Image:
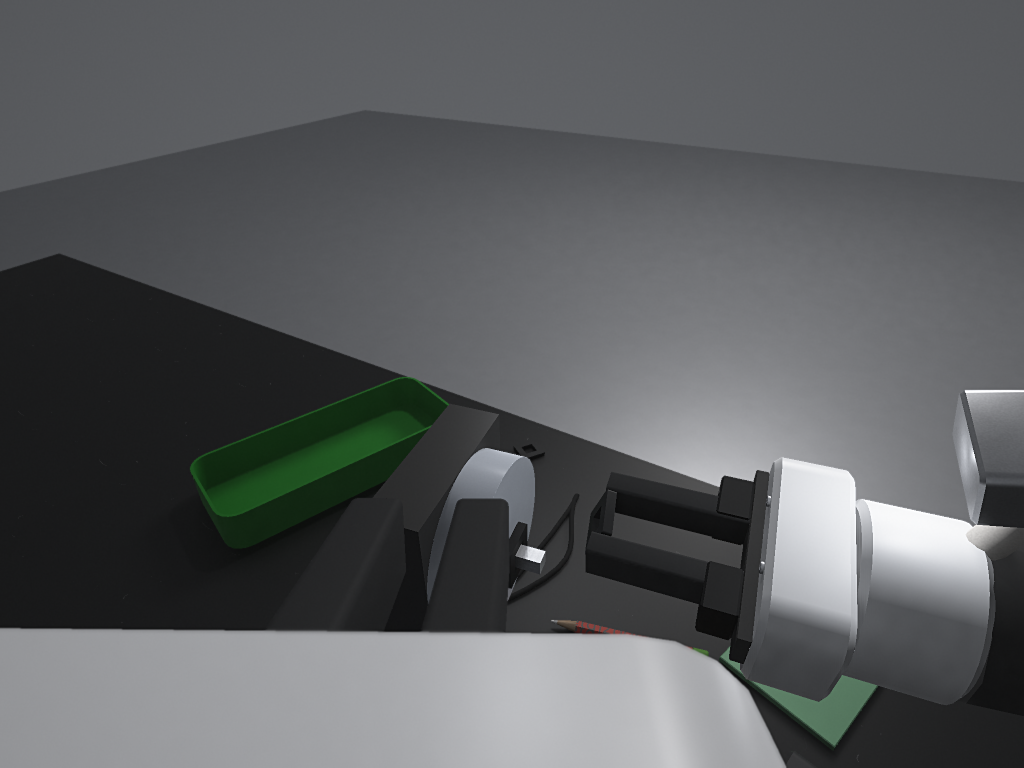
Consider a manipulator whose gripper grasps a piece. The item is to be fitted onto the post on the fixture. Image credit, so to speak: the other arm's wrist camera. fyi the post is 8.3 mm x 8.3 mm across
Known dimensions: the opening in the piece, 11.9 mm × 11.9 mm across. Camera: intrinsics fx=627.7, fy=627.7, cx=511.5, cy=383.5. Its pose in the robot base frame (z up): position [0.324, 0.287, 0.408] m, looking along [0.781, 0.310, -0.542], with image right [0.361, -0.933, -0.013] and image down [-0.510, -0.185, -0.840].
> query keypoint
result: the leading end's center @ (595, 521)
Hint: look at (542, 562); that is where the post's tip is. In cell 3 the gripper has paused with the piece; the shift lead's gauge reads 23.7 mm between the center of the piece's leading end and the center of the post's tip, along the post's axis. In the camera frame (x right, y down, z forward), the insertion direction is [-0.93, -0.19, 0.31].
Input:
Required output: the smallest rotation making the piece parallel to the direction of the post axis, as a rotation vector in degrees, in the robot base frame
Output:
[-18, 0, -12]
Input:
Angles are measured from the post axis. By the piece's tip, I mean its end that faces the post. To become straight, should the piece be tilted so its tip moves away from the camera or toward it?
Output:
It should be tilted so its tip moves away from the camera.
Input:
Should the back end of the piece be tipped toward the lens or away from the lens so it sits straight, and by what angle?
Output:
Toward the lens, 21°
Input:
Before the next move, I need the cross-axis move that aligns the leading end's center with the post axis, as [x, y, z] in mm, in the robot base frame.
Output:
[-8.5, 0.0, -29.2]
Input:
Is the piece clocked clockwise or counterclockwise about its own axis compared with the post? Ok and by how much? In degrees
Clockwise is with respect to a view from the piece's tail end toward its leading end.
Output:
11 degrees counterclockwise
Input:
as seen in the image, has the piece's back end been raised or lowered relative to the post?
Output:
it's been lowered.
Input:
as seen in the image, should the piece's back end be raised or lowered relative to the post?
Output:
it should be raised.
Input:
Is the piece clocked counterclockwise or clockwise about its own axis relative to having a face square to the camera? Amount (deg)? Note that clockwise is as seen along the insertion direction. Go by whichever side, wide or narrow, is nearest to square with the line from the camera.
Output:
34 degrees clockwise
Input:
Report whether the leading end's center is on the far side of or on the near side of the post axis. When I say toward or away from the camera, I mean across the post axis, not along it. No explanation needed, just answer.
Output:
near side
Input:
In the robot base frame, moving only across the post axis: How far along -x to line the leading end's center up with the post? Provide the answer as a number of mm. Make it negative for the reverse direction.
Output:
8.5
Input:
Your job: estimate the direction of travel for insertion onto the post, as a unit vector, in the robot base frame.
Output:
[0.00, 1.00, 0.00]
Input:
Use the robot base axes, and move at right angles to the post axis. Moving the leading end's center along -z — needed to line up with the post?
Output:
yes
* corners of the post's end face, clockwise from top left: (545, 551), (545, 562), (540, 574), (540, 563)
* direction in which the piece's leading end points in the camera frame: [-0.95, -0.32, -0.04]
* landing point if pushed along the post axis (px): (549, 509)
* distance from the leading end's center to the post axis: 30.4 mm
